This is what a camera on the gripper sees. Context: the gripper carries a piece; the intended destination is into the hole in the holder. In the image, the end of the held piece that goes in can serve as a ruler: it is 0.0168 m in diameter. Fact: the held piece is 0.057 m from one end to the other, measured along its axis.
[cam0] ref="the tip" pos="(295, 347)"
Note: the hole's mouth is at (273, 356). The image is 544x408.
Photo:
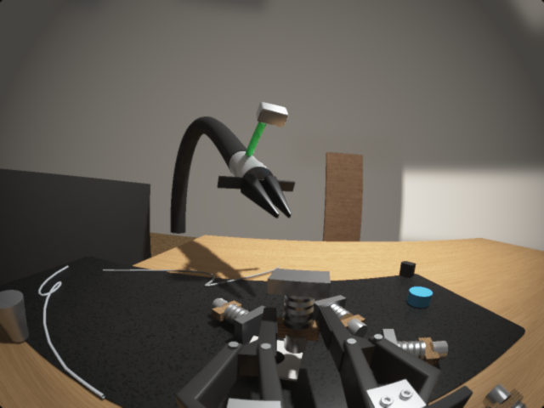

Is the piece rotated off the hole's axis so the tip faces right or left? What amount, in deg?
1° right
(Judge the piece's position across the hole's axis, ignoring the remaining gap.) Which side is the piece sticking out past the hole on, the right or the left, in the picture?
right
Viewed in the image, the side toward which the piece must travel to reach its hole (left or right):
Left
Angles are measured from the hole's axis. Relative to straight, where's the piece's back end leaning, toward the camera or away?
It's leaning away from the camera.
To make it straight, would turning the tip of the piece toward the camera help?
No
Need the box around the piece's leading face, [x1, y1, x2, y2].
[284, 341, 306, 353]
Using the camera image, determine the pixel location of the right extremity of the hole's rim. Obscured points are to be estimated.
(284, 357)
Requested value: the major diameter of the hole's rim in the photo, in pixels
23
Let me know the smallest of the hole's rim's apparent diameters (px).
14
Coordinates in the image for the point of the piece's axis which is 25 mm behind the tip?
(297, 318)
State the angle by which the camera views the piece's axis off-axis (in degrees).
53
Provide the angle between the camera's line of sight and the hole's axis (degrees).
47
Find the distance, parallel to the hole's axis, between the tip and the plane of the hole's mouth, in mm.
12.1 mm
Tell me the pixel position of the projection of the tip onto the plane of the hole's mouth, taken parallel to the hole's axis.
(294, 358)
